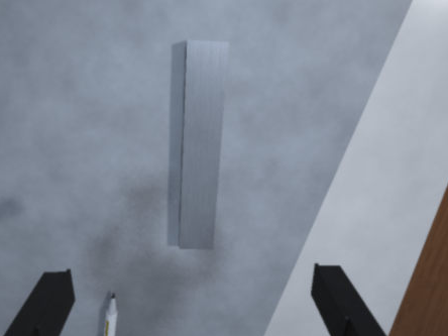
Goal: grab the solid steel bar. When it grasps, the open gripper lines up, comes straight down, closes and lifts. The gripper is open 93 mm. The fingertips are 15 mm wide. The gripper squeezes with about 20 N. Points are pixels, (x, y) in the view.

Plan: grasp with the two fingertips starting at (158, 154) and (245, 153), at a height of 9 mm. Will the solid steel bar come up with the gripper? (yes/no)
yes
